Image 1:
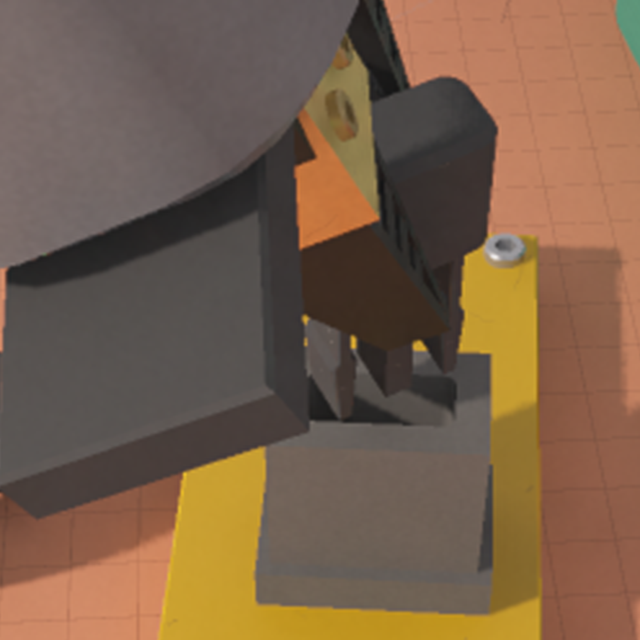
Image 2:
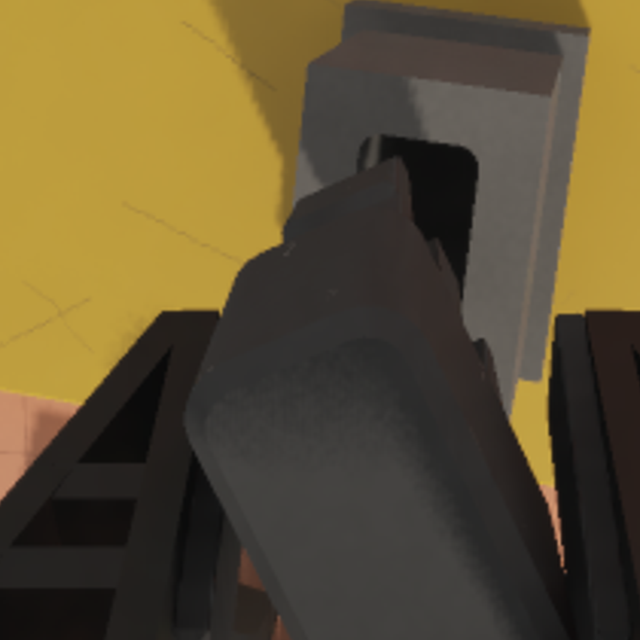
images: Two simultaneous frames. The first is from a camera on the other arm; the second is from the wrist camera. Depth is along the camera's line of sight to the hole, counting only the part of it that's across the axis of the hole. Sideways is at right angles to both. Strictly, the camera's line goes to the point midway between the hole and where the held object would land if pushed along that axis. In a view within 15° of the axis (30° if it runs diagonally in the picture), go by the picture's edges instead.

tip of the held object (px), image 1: [383, 371]
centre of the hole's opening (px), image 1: [380, 398]
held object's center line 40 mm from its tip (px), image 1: [388, 136]
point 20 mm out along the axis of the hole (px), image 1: [384, 277]
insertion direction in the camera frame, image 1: [0.02, 0.58, 0.82]
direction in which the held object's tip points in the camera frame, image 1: [0.04, 0.44, 0.90]
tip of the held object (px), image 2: [395, 280]
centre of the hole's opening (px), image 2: [405, 266]
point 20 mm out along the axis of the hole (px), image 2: [356, 357]
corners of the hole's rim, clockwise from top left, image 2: [360, 131], [481, 148], [449, 398], [332, 378]
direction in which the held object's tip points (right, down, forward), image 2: [0.00, -0.19, 0.98]
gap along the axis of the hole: 5 mm
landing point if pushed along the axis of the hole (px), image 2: [405, 262]
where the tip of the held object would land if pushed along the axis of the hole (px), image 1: [382, 398]
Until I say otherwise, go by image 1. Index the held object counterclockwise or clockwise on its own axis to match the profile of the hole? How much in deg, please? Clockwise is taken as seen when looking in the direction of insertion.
clockwise, 31°
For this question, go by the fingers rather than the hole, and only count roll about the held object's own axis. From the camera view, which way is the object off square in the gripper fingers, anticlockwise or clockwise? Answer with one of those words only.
anticlockwise
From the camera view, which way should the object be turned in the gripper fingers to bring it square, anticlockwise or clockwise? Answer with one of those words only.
clockwise
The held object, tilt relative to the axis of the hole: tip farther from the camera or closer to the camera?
farther
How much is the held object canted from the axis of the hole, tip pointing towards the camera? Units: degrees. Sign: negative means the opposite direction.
-9
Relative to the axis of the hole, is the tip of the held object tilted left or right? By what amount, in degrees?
0°
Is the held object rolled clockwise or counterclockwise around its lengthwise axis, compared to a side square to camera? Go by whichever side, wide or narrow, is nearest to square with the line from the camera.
counterclockwise
